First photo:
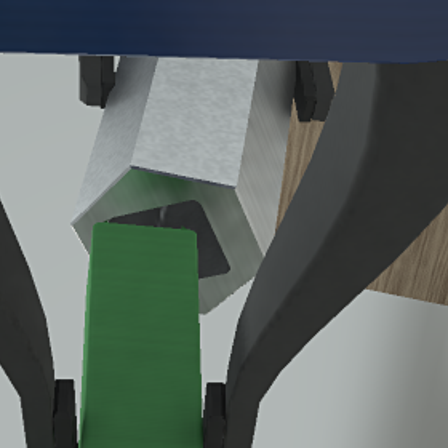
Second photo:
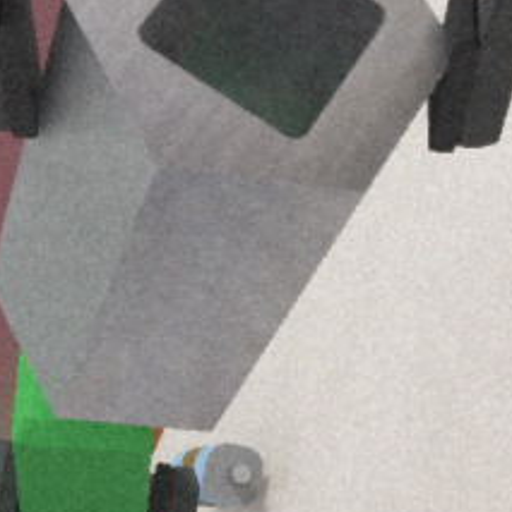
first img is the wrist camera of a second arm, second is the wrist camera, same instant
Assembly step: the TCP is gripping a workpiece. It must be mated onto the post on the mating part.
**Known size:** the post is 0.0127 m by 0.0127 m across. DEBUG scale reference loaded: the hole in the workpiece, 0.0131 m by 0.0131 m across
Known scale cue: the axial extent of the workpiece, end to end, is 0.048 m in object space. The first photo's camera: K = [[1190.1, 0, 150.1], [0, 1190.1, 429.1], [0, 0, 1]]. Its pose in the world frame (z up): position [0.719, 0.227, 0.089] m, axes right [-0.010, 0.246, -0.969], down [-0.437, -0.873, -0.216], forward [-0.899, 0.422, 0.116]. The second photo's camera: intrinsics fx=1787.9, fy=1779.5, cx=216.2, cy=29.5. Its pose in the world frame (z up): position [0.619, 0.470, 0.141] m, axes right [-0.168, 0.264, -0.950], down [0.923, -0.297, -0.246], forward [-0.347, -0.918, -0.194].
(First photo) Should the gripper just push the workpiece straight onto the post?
No. Tilt the workpiece's rear end 9 deg left, pivoting on its leading end. Roll it 29 deg counterclockwise, as seen from its rear end. Shift the workpiece 3.8 mm left and 5.1 mm towards the camera. Then slide it straight on.
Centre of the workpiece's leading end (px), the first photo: (170, 246)
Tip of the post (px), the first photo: (140, 254)
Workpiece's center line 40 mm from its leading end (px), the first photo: (208, 70)
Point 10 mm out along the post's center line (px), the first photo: (140, 201)
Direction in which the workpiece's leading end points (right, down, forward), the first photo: [-0.16, 0.77, -0.62]
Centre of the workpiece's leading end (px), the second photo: (140, 299)
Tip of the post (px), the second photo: (86, 373)
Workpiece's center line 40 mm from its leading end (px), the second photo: (239, 78)
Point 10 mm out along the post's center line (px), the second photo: (86, 330)
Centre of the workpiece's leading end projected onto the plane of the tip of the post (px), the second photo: (138, 329)
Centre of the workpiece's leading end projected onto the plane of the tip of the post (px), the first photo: (170, 282)
